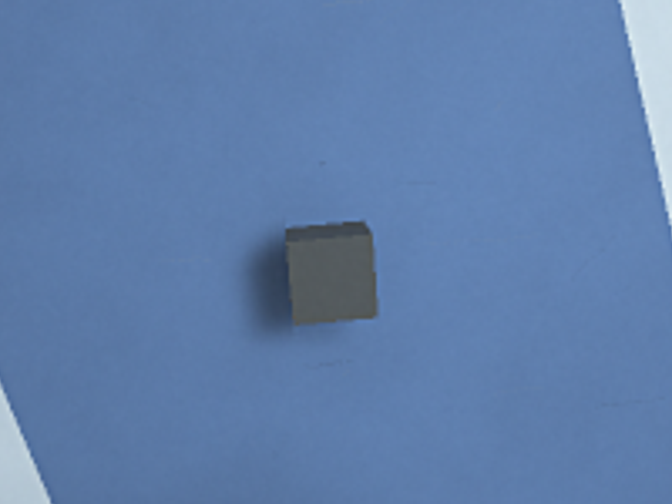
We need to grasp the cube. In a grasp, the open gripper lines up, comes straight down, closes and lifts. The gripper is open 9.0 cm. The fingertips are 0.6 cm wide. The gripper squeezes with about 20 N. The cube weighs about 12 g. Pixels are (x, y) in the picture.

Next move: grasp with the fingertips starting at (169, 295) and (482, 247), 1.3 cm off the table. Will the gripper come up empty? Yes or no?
No
